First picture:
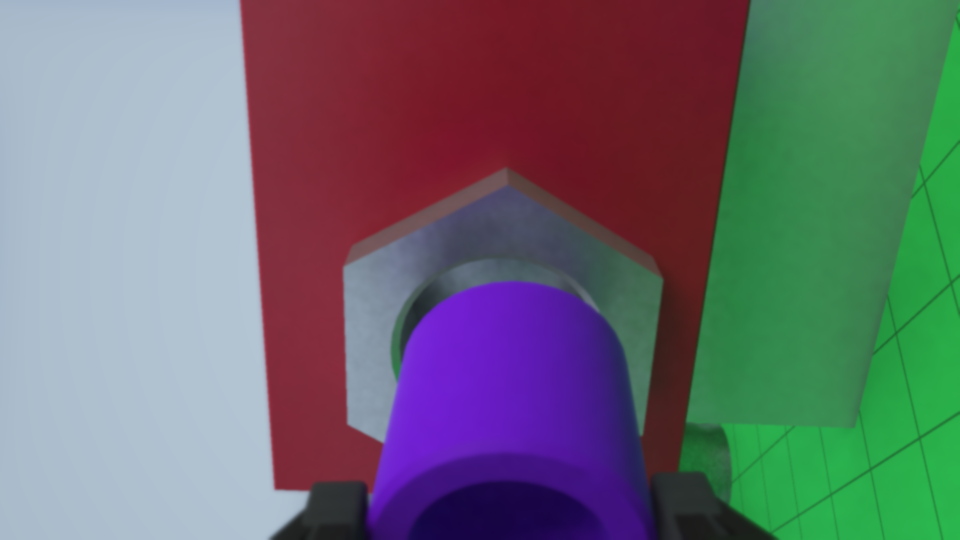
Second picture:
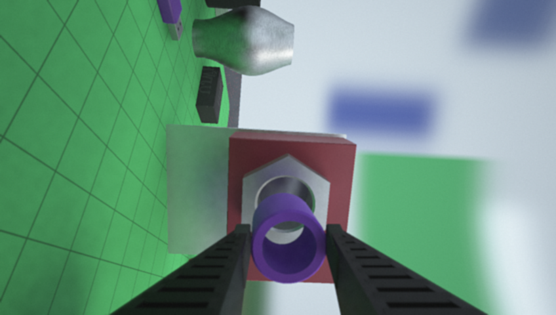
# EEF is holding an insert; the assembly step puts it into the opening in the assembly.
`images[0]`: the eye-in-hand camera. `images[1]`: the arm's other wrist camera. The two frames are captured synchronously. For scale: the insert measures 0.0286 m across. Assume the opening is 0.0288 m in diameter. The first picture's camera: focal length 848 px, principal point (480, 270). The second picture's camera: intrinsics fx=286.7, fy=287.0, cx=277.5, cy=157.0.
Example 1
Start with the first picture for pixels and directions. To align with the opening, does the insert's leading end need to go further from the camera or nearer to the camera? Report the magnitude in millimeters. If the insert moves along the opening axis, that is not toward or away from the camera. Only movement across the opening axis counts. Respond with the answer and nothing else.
further, 3.8 mm

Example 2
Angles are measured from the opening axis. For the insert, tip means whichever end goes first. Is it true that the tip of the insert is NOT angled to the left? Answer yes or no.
yes

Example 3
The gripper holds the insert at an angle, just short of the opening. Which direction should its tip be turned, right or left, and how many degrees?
Left, 2.7 degrees

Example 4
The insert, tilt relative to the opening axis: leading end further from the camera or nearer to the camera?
nearer

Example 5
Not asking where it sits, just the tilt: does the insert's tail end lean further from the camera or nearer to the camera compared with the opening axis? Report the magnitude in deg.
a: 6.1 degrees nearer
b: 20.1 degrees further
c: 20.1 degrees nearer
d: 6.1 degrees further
d
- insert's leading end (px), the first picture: (514, 378)
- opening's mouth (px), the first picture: (499, 354)
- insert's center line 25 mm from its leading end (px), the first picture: (510, 526)
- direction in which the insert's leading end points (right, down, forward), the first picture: [0.05, -0.49, 0.87]
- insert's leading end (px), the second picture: (282, 222)
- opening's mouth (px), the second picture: (285, 204)
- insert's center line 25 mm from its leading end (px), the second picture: (288, 243)
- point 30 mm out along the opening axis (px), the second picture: (288, 230)
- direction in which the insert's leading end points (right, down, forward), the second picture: [-0.07, -0.09, 0.99]
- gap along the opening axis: 13.5 mm
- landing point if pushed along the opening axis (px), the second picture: (281, 211)
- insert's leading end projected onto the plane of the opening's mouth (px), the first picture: (511, 330)

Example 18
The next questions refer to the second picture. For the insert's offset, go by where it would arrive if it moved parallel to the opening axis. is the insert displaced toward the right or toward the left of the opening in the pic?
toward the left

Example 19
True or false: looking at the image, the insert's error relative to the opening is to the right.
False
